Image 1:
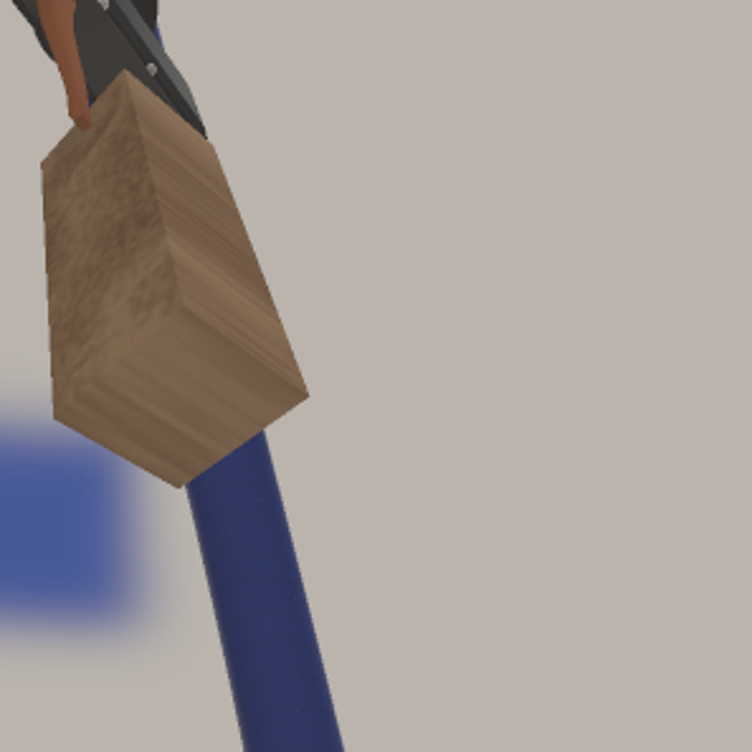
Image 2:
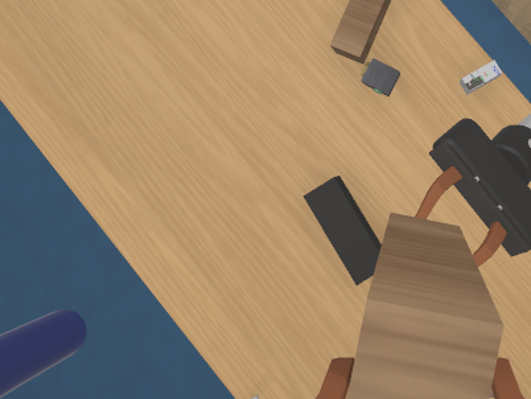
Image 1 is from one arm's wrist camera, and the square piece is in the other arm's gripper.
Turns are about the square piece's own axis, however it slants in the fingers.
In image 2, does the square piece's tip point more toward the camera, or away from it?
away
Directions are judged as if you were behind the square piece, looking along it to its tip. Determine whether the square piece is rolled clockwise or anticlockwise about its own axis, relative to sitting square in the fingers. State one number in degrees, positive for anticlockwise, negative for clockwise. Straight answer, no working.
-11
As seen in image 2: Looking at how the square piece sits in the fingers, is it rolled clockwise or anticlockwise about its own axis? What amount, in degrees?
clockwise, 11 degrees
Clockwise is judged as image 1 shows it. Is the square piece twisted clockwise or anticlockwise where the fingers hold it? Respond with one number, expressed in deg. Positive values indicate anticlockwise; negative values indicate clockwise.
+11
